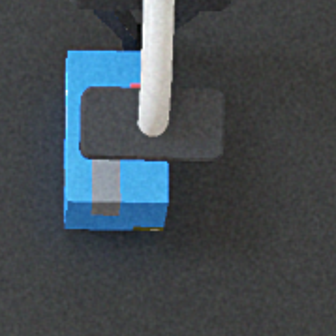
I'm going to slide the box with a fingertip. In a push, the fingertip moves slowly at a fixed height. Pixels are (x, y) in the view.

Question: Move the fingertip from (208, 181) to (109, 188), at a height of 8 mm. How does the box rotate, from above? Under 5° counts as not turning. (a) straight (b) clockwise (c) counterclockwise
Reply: b

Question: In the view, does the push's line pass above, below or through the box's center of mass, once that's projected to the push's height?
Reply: Below it

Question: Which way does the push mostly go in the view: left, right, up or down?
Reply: left
